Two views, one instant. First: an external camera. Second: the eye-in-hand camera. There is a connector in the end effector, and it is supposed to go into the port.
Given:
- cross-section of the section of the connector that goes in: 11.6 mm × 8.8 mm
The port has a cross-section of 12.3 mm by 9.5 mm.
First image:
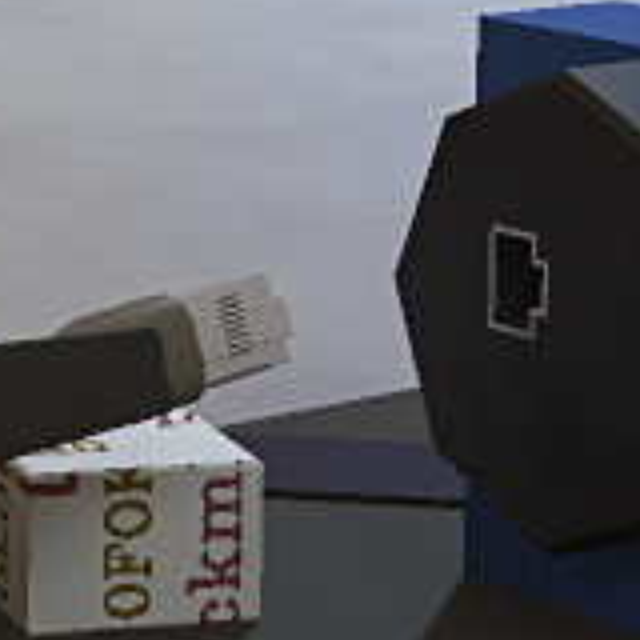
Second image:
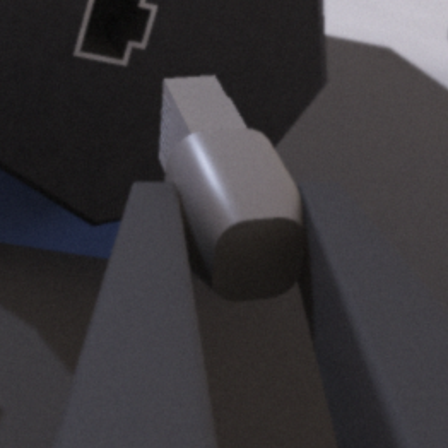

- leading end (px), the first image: [263, 318]
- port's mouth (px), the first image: [512, 281]
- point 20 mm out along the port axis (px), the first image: [397, 298]
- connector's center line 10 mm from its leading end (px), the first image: [202, 338]
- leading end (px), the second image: [186, 116]
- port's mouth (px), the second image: [111, 19]
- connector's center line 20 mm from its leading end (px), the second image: [228, 200]
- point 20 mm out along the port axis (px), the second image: [142, 60]
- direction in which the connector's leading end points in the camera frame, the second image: [-0.19, -0.53, 0.83]
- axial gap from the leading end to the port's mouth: 42.3 mm
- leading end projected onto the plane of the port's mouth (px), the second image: [112, 18]
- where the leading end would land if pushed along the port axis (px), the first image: [513, 280]

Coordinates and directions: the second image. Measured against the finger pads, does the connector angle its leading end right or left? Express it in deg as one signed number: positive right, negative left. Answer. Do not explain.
-10.5

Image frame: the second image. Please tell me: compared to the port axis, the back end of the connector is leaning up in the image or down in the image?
down

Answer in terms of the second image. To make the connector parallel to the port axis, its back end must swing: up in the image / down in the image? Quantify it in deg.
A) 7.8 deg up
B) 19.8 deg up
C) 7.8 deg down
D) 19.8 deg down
A

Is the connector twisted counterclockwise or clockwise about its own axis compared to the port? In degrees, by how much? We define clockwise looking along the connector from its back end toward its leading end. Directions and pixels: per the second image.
counterclockwise, 15.7 deg

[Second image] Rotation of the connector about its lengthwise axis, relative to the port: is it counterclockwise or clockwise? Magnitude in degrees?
counterclockwise, 15.7 deg

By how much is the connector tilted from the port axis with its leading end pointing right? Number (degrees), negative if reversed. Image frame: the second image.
1.2

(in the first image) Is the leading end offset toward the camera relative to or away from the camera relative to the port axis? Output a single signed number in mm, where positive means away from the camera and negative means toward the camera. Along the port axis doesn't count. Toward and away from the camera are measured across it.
-0.1

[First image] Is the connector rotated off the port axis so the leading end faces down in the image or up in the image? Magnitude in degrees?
up, 7.8 deg

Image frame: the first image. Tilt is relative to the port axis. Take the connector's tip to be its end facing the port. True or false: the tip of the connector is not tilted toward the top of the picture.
False
